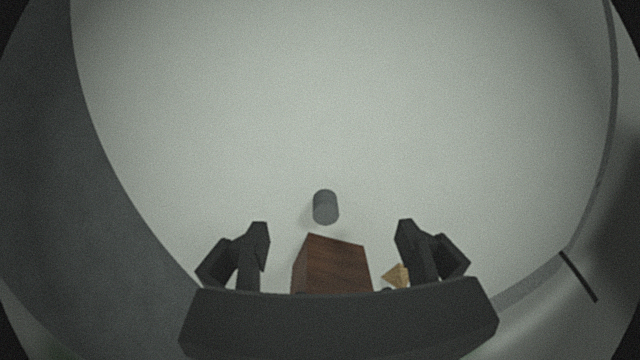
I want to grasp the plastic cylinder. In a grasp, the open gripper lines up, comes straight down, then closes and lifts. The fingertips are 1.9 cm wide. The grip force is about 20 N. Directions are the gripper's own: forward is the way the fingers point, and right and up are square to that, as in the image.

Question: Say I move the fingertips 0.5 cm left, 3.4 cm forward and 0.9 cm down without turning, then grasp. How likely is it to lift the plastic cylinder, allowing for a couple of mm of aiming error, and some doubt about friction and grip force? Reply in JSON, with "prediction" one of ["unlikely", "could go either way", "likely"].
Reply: {"prediction": "could go either way"}

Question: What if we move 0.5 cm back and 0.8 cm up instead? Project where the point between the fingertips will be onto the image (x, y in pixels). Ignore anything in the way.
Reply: [334, 228]

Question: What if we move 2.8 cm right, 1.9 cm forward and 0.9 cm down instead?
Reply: [368, 223]

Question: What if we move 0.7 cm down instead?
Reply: [333, 239]
